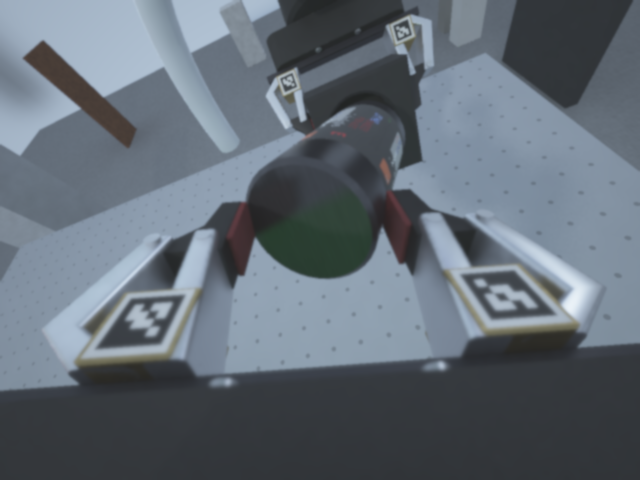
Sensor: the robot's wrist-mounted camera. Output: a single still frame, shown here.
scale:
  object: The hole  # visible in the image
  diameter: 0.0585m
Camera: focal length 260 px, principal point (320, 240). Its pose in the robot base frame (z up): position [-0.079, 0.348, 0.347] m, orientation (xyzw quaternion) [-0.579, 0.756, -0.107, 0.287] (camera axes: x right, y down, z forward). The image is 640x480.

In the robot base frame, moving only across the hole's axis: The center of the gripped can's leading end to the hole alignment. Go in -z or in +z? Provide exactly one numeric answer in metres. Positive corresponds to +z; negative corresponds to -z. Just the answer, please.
-0.0030
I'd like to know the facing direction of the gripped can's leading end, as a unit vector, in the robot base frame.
[0.83, -0.35, -0.44]
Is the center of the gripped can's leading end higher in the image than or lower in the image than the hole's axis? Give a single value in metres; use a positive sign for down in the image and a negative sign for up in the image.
-0.0021
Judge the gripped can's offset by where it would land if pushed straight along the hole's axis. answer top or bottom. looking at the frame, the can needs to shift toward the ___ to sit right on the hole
bottom
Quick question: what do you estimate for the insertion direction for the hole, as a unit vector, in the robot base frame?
[0.93, 0.00, -0.36]
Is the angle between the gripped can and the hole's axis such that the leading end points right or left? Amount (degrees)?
22° right
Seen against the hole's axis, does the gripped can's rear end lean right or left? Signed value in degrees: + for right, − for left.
-22
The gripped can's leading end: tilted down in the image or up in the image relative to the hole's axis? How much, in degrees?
1° up
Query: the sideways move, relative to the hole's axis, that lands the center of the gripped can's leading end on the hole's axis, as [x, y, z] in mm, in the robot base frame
[-1.1, -2.6, -3.0]
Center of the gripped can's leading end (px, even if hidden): (366, 142)
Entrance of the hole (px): (362, 133)
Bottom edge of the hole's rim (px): (359, 167)
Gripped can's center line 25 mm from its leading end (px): (358, 152)
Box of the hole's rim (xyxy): [327, 93, 398, 167]
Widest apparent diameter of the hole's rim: 76 px
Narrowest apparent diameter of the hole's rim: 68 px
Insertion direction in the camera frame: [-0.04, -0.58, 0.81]
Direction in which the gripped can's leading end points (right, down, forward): [0.33, -0.56, 0.76]
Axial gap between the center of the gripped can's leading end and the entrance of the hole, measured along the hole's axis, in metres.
Unclear from this far: roughly 0.0130 to 0.0370 m. A closer look would help.
